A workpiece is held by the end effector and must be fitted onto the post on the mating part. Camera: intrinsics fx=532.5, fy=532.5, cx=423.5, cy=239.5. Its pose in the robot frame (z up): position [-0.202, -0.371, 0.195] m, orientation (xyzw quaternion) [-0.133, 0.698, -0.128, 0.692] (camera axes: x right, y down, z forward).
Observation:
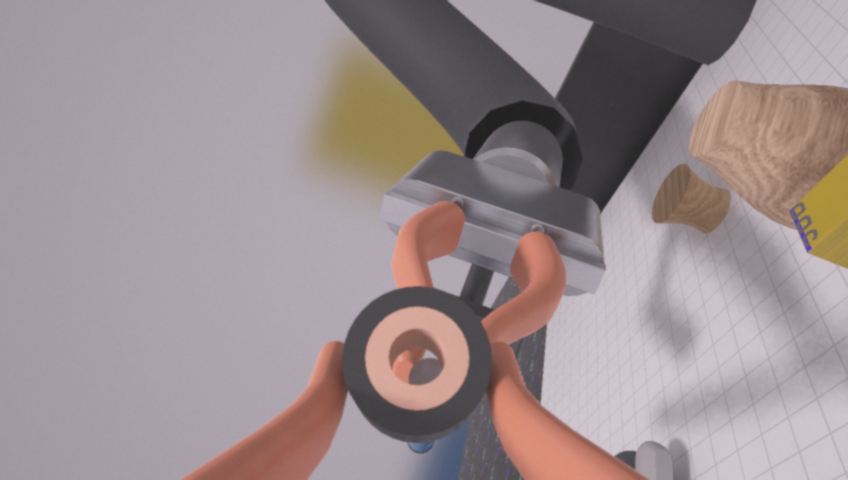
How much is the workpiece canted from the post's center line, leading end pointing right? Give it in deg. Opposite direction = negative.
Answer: 0
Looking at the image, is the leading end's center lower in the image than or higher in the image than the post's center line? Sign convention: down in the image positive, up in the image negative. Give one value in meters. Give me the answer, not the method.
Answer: -0.0003
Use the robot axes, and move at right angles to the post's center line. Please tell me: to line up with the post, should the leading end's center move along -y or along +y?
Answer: -y
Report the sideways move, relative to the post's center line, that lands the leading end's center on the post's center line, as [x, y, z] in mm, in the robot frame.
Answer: [-0.1, -0.8, -2.8]
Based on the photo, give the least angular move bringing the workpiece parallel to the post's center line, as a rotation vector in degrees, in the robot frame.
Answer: [0, 0, 0]
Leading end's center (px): (417, 373)
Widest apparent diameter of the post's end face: 43 px
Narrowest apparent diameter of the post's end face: 42 px
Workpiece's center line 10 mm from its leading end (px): (417, 362)
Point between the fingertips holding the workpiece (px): (417, 358)
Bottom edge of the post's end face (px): (430, 401)
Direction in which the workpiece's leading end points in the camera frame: [-0.01, 0.44, 0.90]
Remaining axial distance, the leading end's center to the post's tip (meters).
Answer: Unclear when looking along the axis: probably 0.0000 to 0.0090 m. A look from the side would help.
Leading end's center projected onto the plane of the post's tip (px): (416, 377)
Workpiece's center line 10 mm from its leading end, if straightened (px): (417, 362)
